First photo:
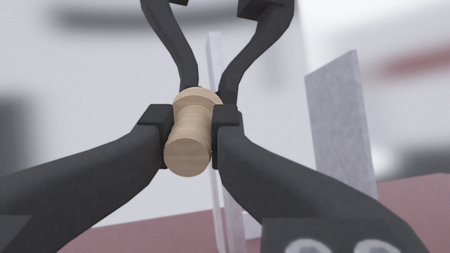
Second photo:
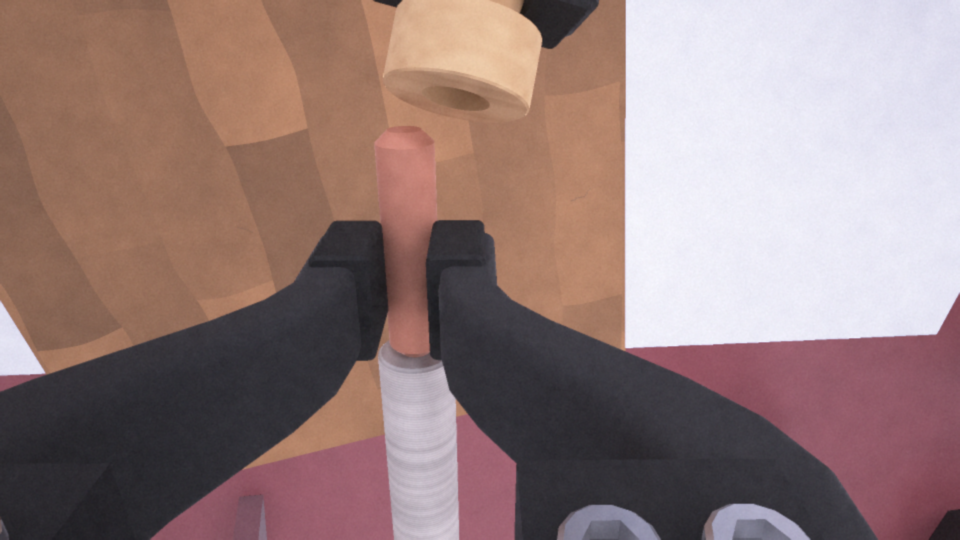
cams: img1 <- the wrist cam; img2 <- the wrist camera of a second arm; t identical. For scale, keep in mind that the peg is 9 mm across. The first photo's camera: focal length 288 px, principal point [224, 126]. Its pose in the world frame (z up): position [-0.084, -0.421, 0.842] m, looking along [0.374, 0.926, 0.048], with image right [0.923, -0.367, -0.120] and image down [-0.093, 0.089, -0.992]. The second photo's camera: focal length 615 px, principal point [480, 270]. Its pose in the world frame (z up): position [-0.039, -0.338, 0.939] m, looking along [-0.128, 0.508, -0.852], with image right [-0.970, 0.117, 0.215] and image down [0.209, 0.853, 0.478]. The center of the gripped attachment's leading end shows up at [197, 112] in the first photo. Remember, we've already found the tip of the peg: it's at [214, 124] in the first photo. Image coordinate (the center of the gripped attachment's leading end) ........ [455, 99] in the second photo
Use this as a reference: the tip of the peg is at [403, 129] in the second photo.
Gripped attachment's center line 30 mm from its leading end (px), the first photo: [188, 151]
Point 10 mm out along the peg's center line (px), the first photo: [220, 123]
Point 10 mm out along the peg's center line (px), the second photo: [399, 58]
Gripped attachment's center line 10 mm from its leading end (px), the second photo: [469, 29]
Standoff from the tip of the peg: 4.9 mm
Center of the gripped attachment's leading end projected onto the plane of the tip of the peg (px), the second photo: [456, 134]
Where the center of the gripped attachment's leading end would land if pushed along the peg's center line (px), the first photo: [195, 113]
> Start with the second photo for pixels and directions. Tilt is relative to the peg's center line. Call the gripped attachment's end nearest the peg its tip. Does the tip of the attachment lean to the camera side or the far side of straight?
It leans to the camera side, by 26°.
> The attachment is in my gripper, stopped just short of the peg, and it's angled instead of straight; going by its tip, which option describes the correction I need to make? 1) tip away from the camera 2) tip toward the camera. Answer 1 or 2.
1
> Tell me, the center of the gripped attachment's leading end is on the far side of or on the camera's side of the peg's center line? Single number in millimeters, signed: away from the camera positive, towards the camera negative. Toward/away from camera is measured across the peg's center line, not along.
-4.1
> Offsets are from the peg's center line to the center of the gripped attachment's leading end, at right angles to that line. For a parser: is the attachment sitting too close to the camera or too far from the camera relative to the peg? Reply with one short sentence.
It is too close to the camera.
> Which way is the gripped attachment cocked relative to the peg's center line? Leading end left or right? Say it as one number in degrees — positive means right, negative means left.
-13
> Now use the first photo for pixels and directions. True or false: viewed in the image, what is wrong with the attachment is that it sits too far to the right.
False
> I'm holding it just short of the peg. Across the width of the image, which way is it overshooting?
To the left.
